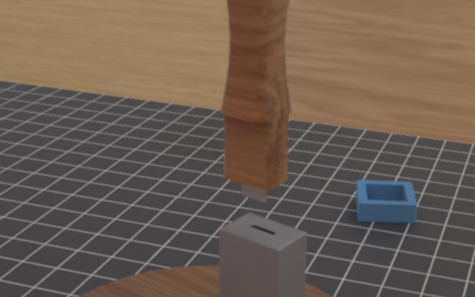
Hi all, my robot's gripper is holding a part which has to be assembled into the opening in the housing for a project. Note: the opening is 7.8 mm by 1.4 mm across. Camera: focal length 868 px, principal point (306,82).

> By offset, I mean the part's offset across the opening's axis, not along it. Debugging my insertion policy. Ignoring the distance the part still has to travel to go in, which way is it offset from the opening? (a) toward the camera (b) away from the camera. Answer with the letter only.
b

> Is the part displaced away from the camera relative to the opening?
Yes

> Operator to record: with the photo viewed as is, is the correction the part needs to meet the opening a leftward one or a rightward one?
Rightward

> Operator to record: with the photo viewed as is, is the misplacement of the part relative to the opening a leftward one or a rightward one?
Leftward

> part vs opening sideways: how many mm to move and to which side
2.2 mm, right
